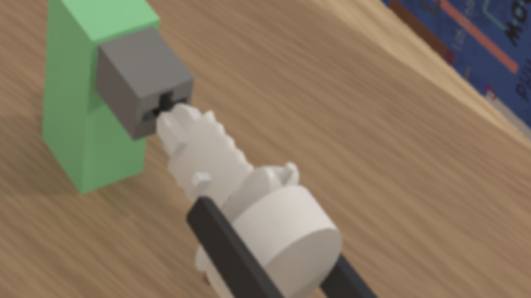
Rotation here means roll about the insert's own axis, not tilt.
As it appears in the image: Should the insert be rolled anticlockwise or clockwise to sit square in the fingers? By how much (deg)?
0°
